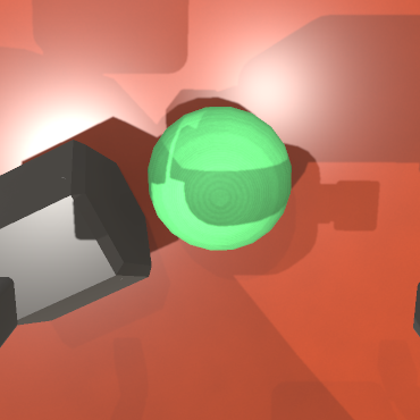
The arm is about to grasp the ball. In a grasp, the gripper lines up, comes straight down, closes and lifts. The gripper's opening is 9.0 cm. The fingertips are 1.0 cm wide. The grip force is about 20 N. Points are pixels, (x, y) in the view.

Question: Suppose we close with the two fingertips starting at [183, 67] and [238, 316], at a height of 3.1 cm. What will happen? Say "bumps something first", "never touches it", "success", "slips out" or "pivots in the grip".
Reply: success
